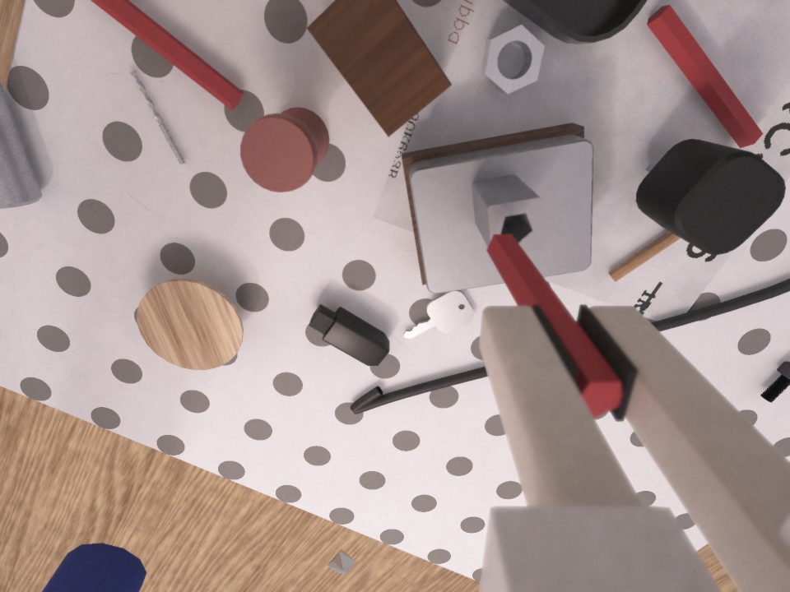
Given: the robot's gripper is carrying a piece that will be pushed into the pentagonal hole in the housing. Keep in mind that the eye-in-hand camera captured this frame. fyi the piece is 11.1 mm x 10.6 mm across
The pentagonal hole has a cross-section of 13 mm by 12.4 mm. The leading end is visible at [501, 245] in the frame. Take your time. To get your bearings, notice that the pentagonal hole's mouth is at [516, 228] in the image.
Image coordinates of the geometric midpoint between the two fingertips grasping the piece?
[555, 326]

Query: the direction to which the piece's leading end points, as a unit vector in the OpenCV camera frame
[-0.05, -0.49, 0.87]

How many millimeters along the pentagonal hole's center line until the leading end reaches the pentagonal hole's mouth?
13.4 mm

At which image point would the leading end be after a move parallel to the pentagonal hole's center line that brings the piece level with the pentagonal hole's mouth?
[494, 234]

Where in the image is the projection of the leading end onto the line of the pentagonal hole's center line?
[524, 239]

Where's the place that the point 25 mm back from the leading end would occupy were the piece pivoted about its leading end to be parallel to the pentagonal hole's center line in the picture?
[516, 271]

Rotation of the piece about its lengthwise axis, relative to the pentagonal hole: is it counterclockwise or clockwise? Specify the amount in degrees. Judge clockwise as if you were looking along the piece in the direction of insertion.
clockwise, 9.9 degrees

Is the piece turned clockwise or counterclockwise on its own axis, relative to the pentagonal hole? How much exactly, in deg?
clockwise, 9.9 degrees

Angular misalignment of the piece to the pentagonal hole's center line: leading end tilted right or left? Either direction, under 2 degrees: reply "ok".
left

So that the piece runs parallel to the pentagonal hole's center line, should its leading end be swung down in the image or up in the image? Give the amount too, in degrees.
down, 2.9 degrees

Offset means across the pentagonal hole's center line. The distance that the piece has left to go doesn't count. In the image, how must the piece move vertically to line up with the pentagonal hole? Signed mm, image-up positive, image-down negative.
+2.5 mm

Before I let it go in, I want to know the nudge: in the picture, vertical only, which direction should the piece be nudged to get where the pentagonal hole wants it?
Up

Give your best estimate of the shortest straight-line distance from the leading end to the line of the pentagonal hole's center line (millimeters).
9.1 mm
